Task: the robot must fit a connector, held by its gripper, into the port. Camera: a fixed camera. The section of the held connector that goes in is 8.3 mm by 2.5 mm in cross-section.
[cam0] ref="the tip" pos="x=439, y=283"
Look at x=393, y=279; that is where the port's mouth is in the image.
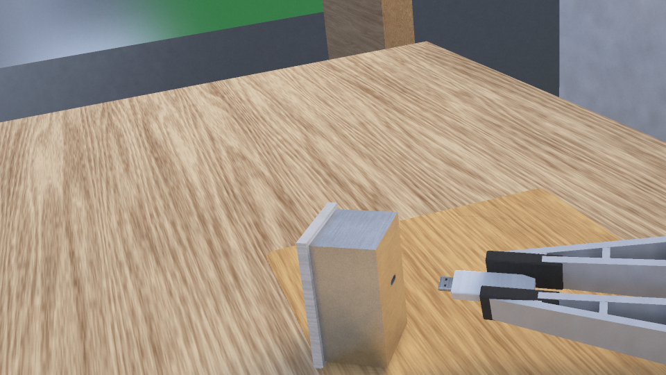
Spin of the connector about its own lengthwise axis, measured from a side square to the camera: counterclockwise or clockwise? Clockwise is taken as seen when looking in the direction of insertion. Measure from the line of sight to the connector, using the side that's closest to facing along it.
clockwise
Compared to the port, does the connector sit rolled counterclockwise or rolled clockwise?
counterclockwise
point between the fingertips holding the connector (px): x=485, y=284
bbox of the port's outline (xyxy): [390, 274, 395, 285]
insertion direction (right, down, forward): [-0.94, -0.03, 0.34]
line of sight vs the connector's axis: 78 degrees
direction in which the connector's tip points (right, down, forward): [-0.94, -0.03, 0.34]
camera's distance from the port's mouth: 40.9 cm
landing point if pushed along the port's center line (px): x=393, y=279
